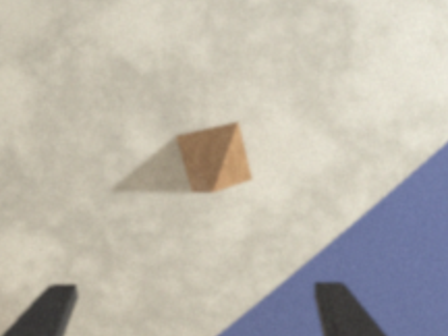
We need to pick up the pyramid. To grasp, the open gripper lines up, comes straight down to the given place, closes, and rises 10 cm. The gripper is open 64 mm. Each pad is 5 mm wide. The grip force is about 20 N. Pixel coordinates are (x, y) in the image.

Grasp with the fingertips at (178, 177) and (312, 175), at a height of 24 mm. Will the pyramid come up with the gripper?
Yes
